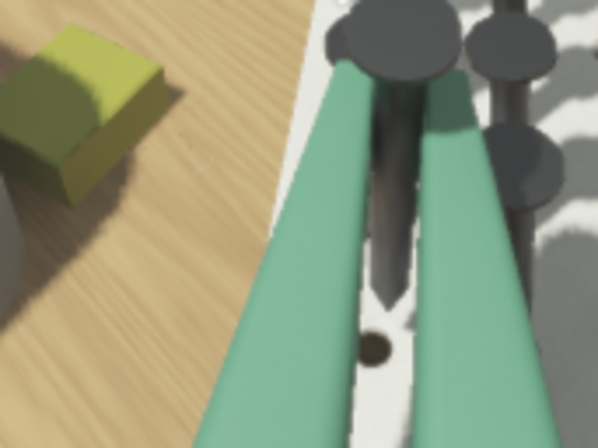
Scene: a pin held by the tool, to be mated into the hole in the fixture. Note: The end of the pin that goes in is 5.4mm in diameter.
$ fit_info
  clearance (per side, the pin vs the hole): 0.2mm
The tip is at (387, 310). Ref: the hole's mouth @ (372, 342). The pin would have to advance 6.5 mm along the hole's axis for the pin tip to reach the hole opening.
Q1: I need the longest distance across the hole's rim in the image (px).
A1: 42 px

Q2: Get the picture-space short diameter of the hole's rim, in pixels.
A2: 40 px

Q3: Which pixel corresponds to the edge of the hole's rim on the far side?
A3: (370, 322)

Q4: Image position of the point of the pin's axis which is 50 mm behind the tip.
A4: (400, 74)

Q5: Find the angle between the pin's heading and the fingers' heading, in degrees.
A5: 90.0 degrees

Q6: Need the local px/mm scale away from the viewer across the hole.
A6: 7.2

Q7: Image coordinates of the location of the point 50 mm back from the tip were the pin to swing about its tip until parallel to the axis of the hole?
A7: (363, 31)

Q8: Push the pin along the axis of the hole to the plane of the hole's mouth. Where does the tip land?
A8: (390, 338)

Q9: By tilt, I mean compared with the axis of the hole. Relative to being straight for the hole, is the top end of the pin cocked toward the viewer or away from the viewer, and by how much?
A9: Toward the viewer, 6.9°

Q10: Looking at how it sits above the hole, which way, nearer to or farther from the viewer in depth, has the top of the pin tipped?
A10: Toward the viewer

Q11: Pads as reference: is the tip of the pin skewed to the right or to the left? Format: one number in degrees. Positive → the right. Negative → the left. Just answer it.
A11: 0.0
